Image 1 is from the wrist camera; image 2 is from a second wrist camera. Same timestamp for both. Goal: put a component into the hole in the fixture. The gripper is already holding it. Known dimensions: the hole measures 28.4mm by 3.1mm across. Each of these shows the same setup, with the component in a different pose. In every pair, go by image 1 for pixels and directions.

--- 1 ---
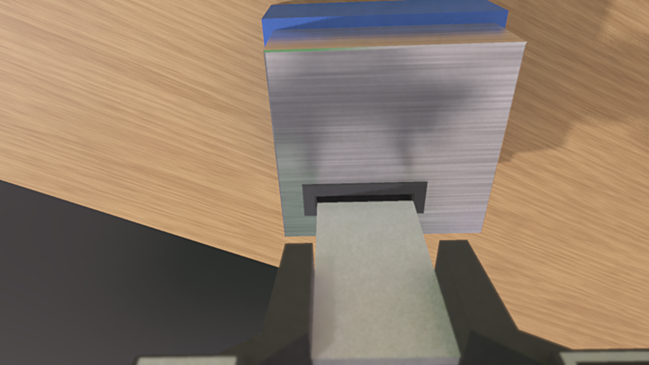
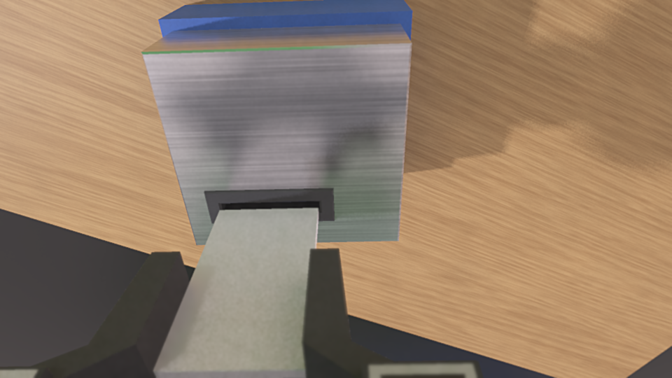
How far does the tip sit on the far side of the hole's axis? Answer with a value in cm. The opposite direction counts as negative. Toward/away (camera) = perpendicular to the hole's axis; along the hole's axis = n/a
0.00
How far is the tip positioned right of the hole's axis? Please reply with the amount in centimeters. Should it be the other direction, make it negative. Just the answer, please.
0.00
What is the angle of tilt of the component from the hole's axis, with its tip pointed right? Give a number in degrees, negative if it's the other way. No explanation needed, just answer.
0
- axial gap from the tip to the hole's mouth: 0.22 cm

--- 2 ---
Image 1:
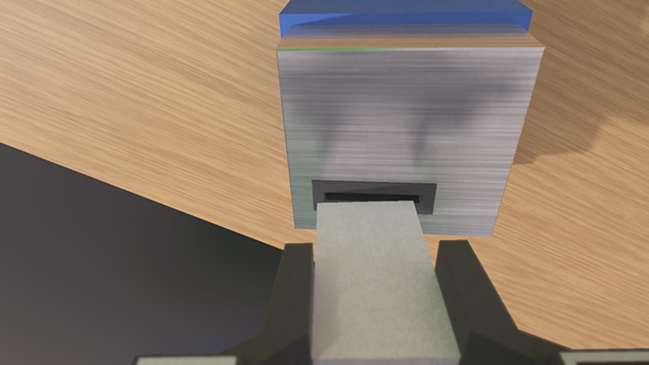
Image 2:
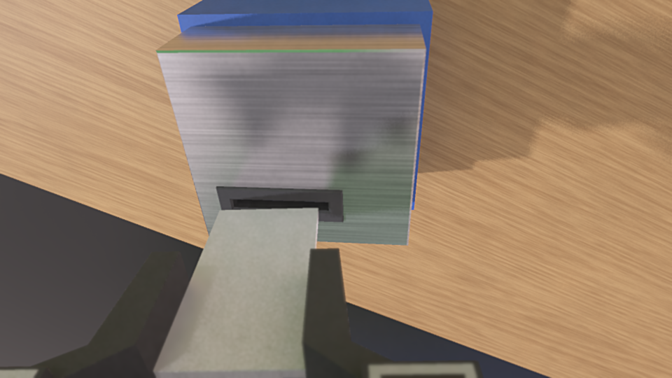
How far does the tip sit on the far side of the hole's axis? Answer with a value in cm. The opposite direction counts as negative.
-0.04
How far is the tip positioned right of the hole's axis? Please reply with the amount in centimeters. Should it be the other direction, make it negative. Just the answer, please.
-0.23
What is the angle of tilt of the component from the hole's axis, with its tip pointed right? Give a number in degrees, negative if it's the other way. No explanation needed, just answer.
-5
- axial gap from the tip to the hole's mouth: 0.35 cm

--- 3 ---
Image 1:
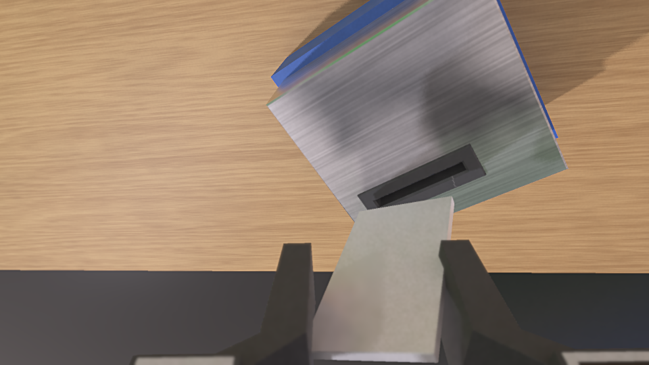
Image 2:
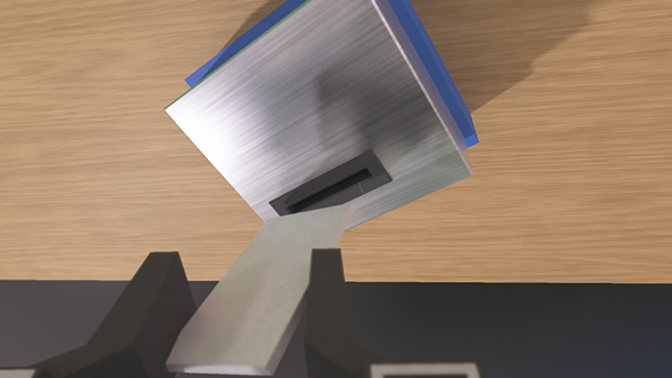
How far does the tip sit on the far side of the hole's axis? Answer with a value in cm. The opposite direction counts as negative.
+0.23
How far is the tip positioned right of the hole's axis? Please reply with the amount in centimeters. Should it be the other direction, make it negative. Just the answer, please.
-0.45
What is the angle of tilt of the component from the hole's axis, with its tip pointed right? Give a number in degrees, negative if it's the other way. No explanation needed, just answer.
+10
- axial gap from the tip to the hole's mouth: 0.70 cm
